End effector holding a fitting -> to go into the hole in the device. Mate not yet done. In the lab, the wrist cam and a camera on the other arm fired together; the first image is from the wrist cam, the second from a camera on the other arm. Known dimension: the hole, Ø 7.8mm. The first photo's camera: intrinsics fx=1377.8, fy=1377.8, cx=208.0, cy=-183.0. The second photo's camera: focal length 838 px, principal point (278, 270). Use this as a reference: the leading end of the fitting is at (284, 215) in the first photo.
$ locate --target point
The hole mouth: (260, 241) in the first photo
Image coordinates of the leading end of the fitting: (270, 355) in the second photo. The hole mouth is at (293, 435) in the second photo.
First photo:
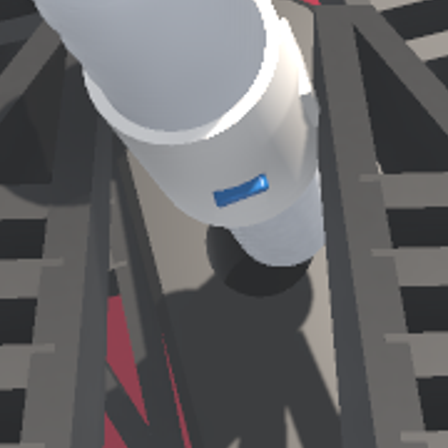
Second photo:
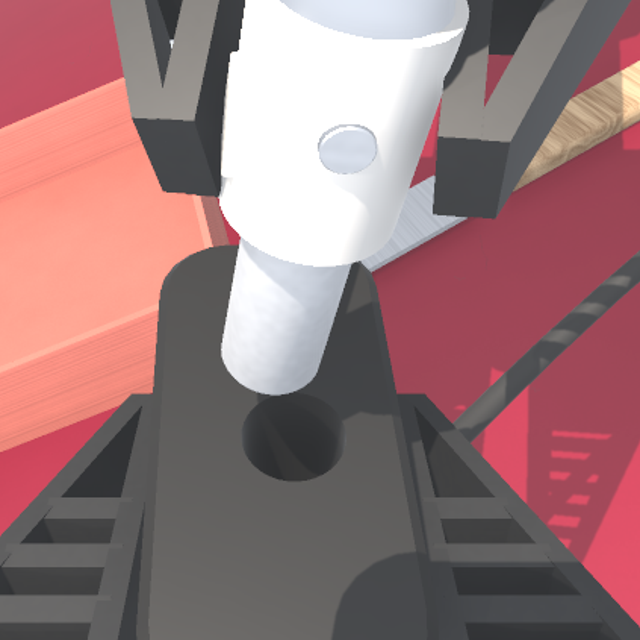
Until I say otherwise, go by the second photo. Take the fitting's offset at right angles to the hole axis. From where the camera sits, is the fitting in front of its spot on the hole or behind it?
behind
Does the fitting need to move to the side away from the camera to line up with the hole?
No
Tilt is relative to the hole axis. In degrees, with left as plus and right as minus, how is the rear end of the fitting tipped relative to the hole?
-9°
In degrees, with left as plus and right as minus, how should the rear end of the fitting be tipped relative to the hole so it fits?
+9°
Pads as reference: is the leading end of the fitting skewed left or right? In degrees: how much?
13 deg left
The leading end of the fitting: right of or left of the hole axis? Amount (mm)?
2 mm left
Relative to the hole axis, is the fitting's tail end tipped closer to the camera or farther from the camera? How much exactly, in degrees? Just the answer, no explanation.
1 deg closer
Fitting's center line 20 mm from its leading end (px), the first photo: (213, 100)
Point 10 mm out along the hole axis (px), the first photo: (251, 191)
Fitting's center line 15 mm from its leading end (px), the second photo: (311, 189)
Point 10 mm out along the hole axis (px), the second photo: (296, 347)
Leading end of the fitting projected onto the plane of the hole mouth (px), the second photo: (270, 421)
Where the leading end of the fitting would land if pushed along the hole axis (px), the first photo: (288, 252)
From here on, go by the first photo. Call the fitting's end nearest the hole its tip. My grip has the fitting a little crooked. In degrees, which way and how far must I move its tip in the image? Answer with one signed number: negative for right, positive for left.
9°
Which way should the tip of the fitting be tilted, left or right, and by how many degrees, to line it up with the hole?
Left, 9 degrees
